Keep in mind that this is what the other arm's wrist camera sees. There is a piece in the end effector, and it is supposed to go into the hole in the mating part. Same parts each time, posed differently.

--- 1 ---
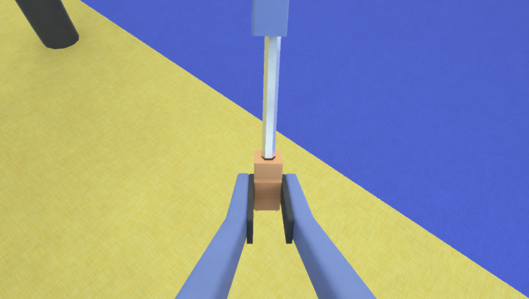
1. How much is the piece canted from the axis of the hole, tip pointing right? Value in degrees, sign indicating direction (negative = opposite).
0
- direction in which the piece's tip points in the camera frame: [-0.03, 0.89, 0.46]
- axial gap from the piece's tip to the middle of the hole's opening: 0.4 mm

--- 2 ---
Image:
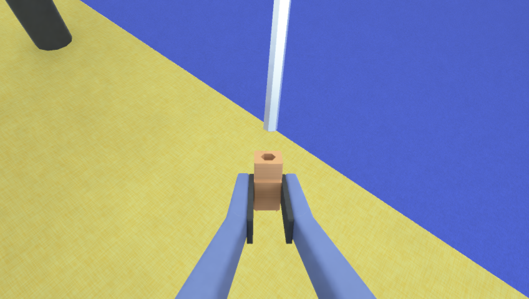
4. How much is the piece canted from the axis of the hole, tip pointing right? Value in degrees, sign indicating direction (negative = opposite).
-3
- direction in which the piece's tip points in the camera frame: [-0.08, 0.90, 0.43]
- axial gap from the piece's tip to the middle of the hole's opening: 13.2 mm

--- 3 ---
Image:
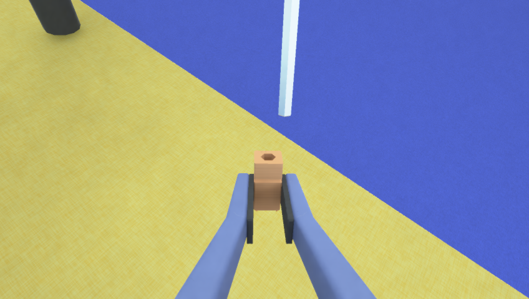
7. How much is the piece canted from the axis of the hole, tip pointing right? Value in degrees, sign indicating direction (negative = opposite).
0
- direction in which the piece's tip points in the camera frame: [-0.03, 0.89, 0.46]
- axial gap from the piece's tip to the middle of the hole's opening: 17.6 mm

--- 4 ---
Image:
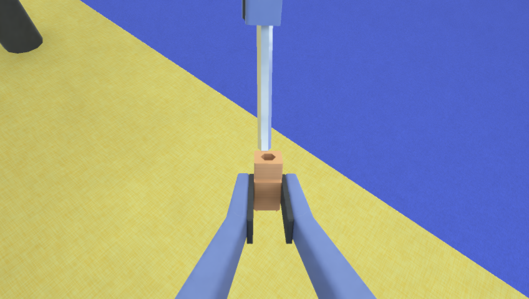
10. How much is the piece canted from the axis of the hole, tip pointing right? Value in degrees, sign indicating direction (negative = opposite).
+1
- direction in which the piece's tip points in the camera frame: [0.00, 0.91, 0.41]
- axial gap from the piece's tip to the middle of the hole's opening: 3.6 mm

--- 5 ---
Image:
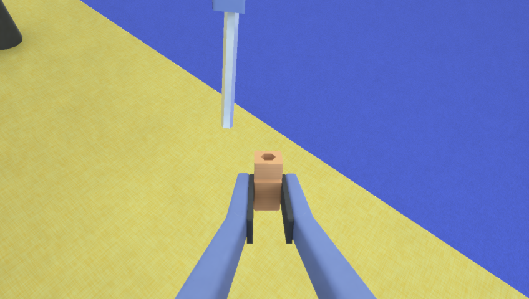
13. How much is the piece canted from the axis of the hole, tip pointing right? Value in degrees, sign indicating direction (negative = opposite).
-4
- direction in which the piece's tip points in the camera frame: [-0.10, 0.88, 0.46]
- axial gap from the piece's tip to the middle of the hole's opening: 6.2 mm

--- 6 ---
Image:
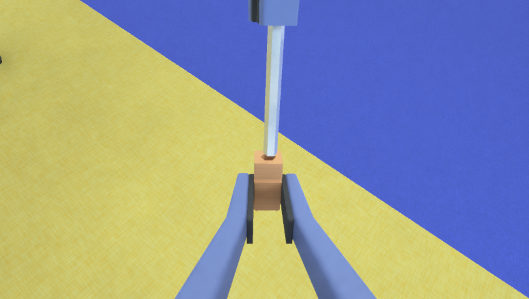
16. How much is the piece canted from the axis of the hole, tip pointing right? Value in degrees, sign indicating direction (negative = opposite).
0
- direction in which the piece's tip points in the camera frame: [-0.03, 0.90, 0.43]
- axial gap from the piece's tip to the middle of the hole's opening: 3.5 mm

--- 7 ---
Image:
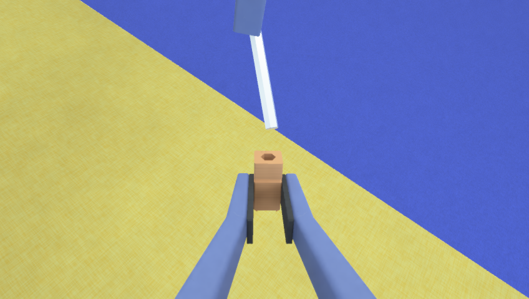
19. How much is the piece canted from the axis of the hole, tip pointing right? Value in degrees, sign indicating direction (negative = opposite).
+12
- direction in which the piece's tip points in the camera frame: [0.17, 0.98, -0.08]
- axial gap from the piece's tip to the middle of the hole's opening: 10.7 mm

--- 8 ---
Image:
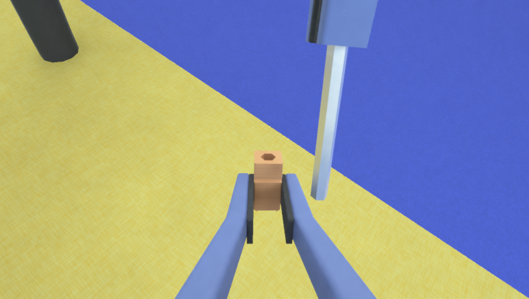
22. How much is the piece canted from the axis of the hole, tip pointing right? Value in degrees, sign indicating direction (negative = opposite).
+1
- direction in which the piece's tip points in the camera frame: [-0.02, 0.91, 0.42]
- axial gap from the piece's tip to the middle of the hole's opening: 0.2 mm
